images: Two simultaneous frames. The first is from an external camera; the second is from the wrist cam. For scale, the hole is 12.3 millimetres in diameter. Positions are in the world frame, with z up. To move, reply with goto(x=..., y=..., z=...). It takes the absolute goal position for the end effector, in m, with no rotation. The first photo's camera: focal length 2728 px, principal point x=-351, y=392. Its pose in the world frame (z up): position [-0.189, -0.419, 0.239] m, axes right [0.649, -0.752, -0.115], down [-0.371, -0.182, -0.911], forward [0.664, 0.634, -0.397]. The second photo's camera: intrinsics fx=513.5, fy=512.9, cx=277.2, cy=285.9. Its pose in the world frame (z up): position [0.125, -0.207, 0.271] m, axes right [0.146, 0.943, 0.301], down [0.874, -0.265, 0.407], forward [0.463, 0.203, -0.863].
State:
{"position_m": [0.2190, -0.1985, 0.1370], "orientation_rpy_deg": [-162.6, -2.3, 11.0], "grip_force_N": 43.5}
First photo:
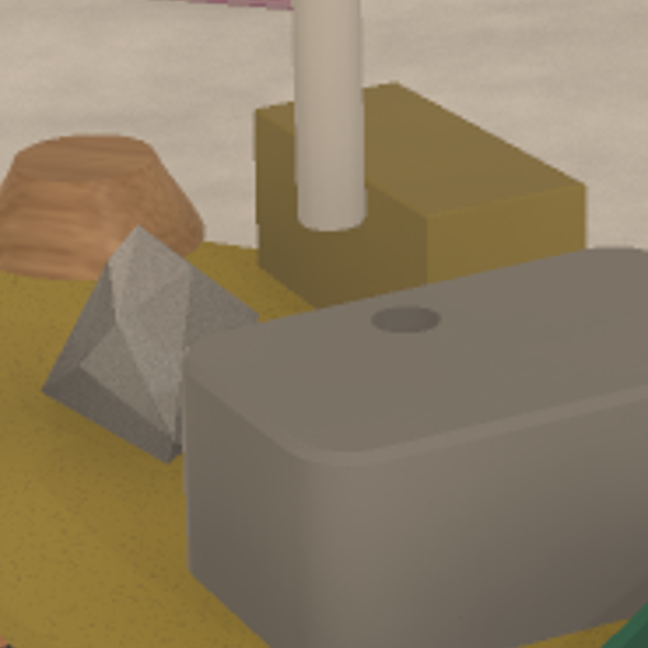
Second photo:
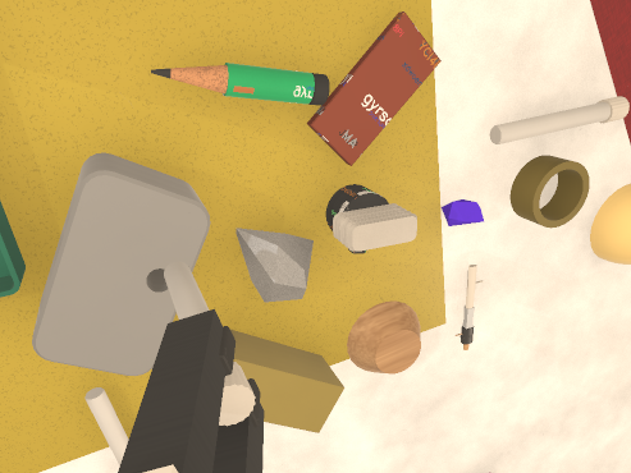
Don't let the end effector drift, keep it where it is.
goto(x=0.2190, y=-0.1985, z=0.1370)
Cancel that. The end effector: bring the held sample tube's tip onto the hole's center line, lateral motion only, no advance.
goto(x=0.2302, y=-0.2068, z=0.1370)
